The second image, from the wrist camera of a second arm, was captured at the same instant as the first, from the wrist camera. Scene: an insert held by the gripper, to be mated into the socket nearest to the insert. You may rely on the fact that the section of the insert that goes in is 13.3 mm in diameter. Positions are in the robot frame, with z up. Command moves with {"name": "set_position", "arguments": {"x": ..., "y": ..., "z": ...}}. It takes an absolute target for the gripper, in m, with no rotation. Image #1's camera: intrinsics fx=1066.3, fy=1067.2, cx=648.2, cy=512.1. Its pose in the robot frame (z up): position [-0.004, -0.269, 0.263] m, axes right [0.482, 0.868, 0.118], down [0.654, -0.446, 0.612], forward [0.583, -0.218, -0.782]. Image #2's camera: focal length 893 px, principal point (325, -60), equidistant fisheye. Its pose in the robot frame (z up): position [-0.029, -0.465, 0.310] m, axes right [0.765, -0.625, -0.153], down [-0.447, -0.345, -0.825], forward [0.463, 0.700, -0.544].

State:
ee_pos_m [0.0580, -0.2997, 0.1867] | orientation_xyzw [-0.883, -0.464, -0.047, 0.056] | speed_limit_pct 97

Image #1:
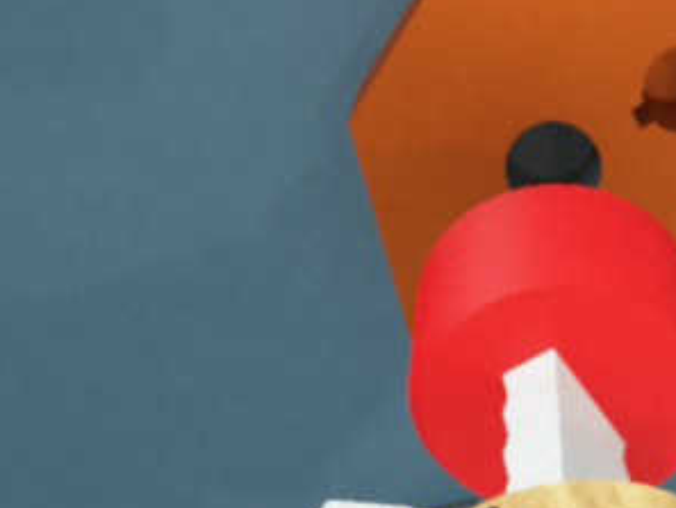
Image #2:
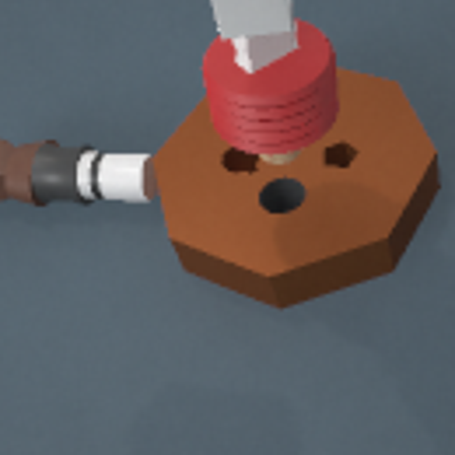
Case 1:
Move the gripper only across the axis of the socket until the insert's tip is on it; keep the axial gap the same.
{"name": "set_position", "arguments": {"x": 0.0555, "y": -0.2969, "z": 0.1867}}
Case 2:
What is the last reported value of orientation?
[-0.883, -0.464, -0.047, 0.056]
